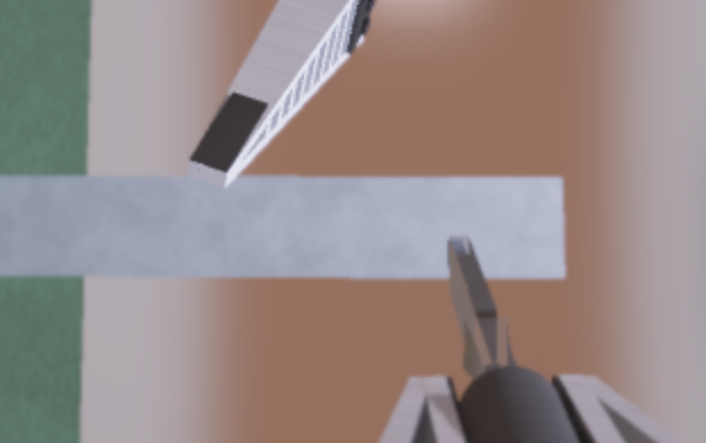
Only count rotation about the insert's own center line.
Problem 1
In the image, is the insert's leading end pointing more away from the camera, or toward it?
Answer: Away
